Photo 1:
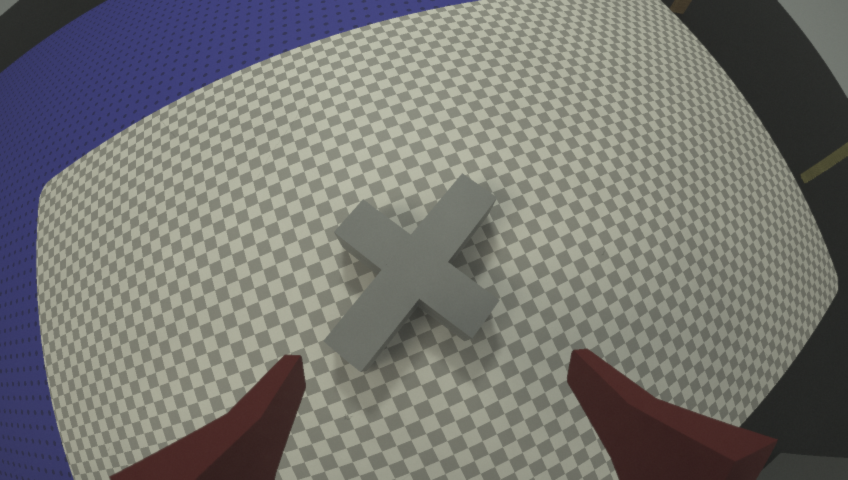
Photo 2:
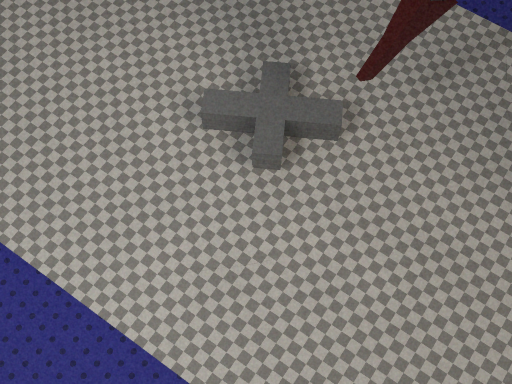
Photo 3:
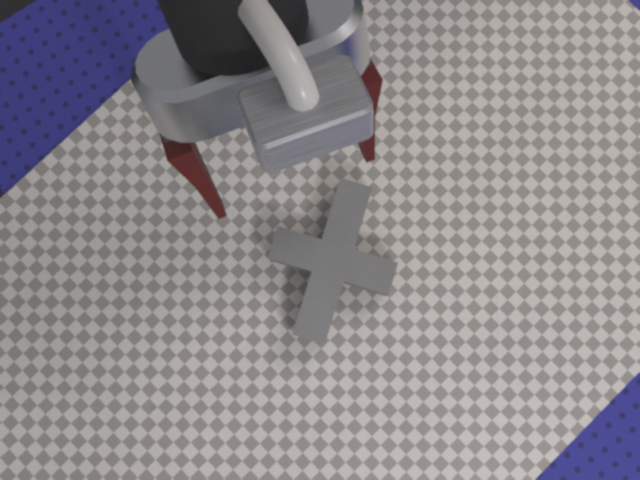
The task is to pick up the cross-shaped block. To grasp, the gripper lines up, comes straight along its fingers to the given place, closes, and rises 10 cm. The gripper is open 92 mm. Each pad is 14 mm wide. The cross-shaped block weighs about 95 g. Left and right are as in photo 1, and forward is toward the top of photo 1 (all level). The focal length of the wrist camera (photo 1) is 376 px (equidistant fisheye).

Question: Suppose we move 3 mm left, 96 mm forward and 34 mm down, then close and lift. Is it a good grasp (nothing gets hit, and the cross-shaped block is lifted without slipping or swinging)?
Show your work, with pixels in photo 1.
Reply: Open fingertips: (332, 167) and (516, 168)
Their height above the table: 42 mm
Way in: clear.
Between the pads: nothing. They close 15 mm short of it.
Answer: No.

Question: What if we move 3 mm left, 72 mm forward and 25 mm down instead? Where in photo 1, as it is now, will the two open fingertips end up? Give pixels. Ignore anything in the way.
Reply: (325, 205) and (527, 205)

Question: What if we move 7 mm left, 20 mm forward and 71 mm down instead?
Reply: (330, 329) and (502, 328)

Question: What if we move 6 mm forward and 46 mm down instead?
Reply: (331, 355) and (529, 352)
